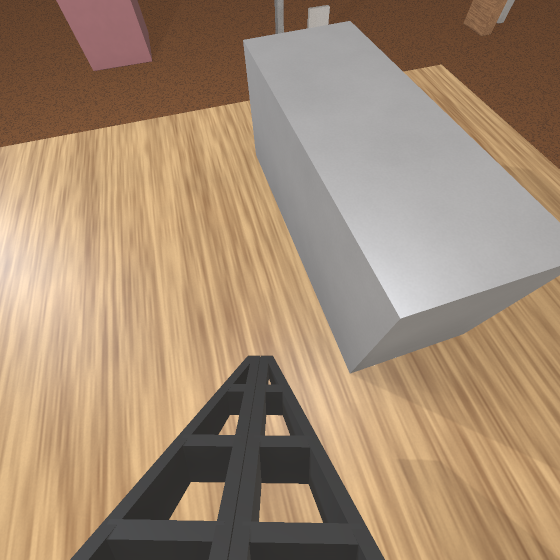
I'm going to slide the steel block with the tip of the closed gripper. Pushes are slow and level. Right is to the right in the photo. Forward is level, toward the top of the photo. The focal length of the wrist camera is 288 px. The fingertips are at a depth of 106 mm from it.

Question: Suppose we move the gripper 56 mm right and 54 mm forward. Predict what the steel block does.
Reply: It slides, and turns counterclockwise by about 20° (seen from above).
